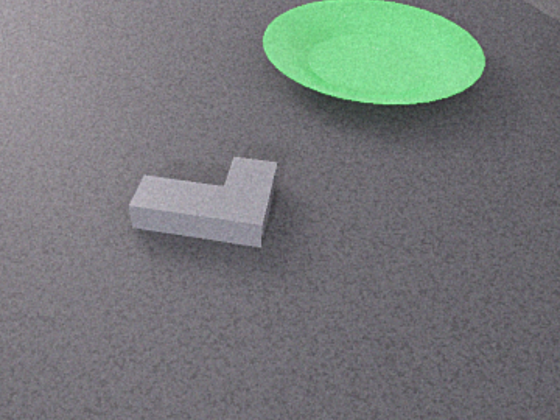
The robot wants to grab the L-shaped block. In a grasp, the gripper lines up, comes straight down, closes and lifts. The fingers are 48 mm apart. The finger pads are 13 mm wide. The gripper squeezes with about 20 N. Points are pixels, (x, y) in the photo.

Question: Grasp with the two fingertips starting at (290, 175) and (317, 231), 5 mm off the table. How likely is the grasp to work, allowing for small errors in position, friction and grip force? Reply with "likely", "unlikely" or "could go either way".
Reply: unlikely
